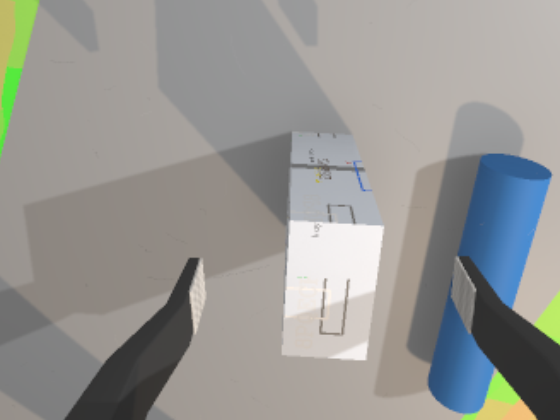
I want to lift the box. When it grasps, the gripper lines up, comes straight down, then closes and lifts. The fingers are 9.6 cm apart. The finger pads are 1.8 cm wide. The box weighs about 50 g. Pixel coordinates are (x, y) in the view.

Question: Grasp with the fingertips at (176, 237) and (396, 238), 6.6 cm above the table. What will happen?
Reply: It's held firmly, and lifts cleanly.
